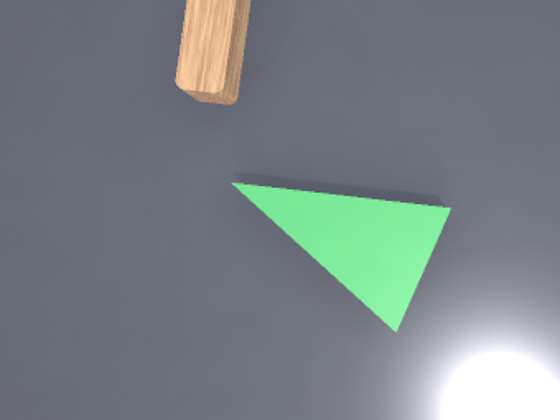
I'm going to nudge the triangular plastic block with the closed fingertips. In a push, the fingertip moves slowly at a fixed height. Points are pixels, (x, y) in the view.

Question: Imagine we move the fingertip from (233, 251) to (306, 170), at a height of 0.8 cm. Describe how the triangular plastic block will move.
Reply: It slides, and turns clockwise by about 35° (seen from above).
